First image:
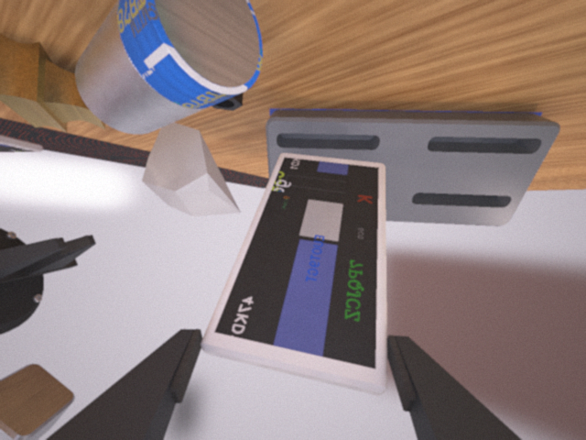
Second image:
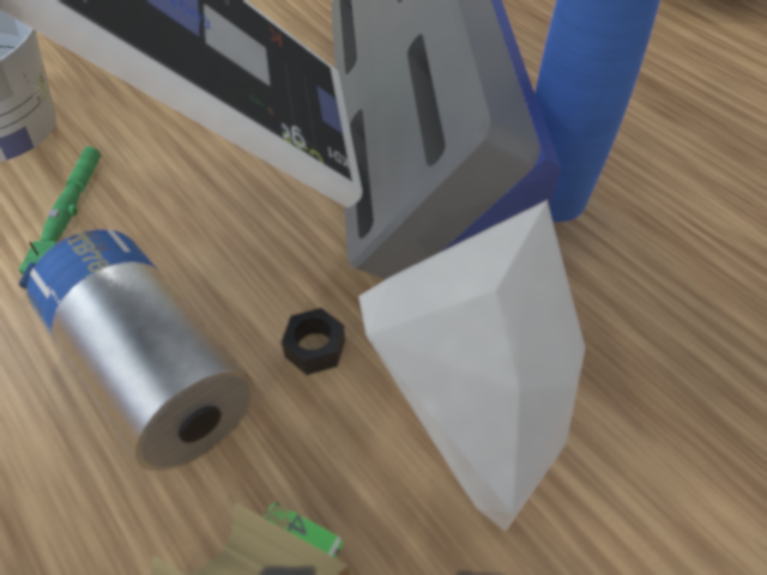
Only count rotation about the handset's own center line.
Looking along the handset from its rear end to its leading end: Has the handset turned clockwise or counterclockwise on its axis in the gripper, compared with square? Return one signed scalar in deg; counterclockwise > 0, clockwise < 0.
+2

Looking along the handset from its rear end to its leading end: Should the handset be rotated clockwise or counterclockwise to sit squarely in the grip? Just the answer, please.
Clockwise

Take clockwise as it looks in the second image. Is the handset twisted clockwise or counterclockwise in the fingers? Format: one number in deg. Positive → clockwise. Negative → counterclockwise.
-2

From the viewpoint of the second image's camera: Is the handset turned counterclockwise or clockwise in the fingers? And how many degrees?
Counterclockwise, 2°
